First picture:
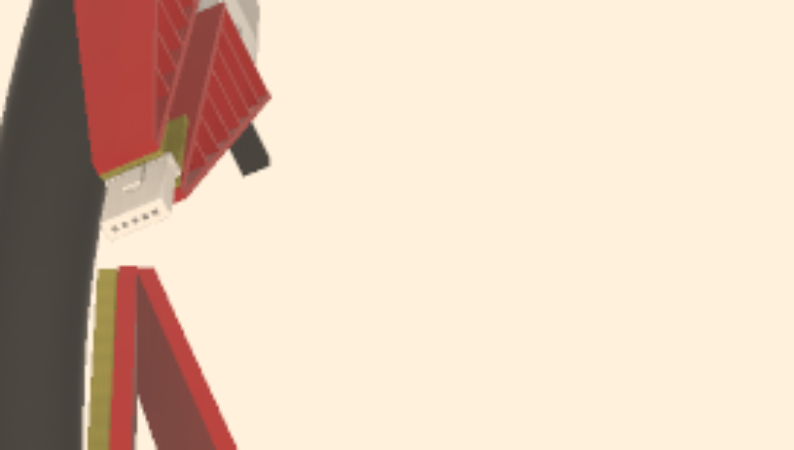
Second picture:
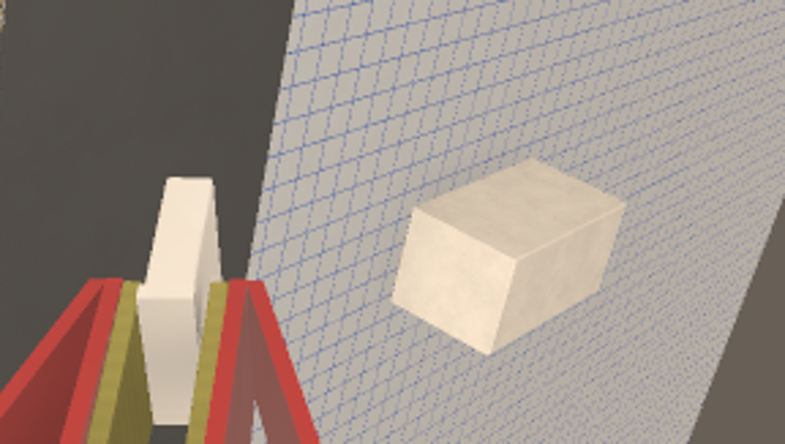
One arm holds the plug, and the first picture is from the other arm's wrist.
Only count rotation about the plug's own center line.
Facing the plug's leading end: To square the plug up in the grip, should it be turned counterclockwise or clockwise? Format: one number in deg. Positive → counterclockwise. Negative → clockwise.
0
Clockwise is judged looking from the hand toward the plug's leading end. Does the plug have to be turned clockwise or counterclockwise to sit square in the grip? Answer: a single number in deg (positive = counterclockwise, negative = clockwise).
0
